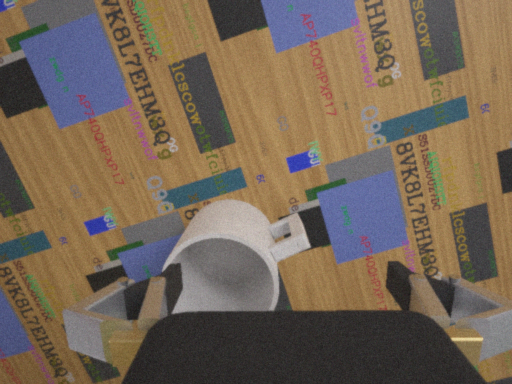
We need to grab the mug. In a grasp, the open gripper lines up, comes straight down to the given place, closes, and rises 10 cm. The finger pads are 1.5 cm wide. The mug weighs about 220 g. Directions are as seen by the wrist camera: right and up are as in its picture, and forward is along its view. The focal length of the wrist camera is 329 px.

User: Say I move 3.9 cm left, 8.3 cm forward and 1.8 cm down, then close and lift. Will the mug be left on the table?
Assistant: No.
